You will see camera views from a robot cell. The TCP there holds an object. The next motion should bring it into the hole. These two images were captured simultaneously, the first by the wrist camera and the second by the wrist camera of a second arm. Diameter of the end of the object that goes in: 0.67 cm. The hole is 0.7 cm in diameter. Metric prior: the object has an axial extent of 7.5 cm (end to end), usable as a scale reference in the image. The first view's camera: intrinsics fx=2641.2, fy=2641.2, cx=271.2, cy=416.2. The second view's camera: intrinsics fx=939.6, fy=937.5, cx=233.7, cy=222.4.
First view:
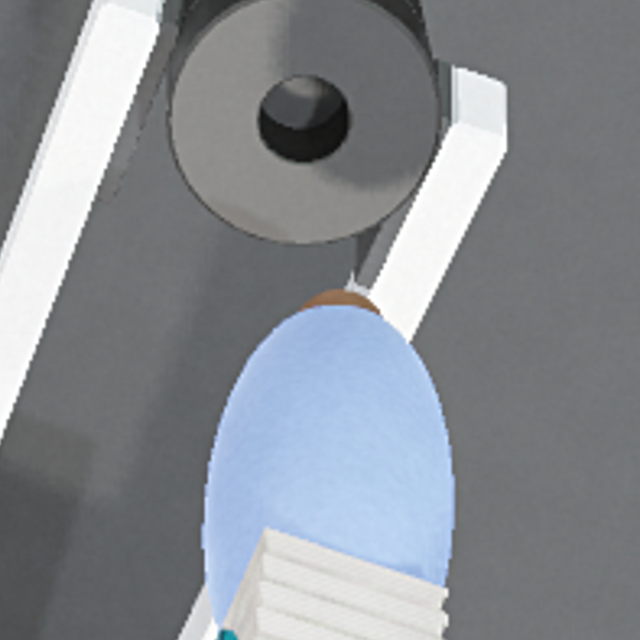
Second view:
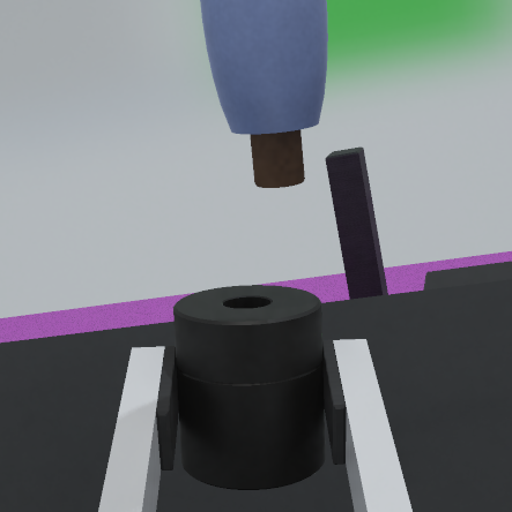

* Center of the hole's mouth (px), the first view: (304, 121)
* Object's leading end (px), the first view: (340, 328)
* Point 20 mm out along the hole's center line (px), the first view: (313, 224)
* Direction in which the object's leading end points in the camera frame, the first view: [0.05, -0.49, 0.87]
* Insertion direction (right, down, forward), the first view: [-0.02, -0.46, 0.89]
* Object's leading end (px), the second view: (279, 183)
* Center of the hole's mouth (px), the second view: (247, 301)
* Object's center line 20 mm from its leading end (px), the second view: (266, 29)
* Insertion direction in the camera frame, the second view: [0.04, 0.98, 0.17]
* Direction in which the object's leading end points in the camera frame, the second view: [0.10, 0.97, 0.22]
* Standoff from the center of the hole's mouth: 18 mm
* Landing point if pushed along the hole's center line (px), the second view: (284, 315)
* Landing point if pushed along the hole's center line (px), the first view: (330, 228)
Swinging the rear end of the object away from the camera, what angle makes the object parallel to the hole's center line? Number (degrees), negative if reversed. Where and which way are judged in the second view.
3
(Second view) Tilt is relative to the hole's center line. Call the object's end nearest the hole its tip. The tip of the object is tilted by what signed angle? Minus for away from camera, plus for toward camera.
-3°
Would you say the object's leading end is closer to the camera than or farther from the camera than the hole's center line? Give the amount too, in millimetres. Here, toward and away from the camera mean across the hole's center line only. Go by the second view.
Closer, 8 mm
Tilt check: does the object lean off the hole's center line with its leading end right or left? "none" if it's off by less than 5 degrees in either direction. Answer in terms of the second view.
none
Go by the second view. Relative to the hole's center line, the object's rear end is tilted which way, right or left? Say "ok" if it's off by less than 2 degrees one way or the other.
Left
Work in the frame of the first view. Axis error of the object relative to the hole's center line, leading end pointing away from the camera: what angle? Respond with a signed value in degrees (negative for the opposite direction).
-1
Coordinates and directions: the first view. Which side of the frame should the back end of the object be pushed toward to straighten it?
Right
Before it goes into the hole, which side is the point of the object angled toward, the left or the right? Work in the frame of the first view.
It's angled toward the right.
